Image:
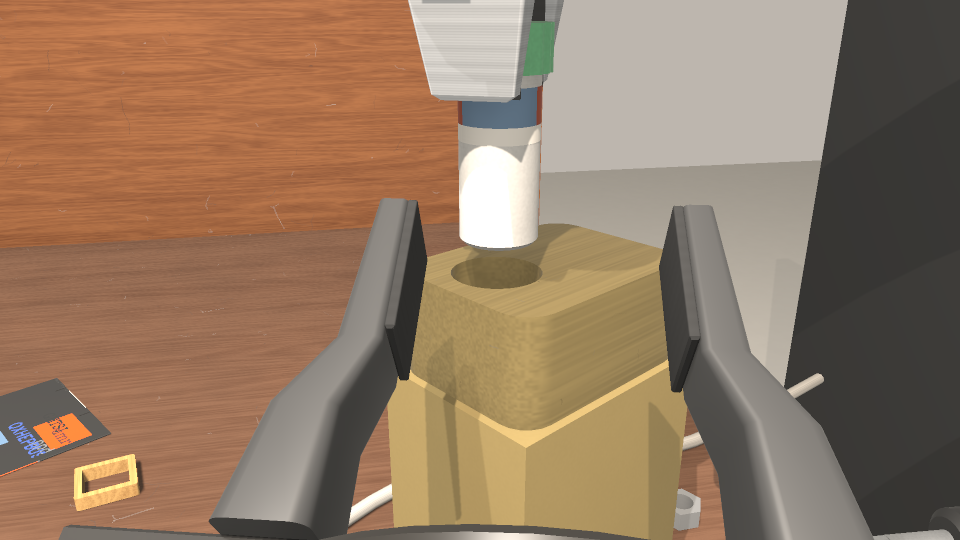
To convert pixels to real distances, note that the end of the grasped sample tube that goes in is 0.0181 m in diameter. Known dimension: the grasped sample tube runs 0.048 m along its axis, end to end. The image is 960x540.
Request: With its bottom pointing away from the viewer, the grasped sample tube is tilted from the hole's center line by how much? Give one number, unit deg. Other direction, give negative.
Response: 0
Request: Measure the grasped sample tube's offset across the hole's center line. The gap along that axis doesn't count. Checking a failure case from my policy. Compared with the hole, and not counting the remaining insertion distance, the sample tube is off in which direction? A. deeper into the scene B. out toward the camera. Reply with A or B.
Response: A
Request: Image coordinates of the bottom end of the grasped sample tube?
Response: x=498, y=239
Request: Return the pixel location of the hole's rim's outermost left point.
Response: x=450, y=271
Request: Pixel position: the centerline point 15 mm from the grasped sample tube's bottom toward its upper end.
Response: x=499, y=175
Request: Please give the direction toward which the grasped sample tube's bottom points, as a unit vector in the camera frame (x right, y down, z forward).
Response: [0.00, 0.94, 0.35]
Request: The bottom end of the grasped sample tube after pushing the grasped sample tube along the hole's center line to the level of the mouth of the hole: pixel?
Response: x=498, y=269
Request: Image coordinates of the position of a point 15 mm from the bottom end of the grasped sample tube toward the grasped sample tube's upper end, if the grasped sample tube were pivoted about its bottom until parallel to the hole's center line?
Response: x=499, y=175
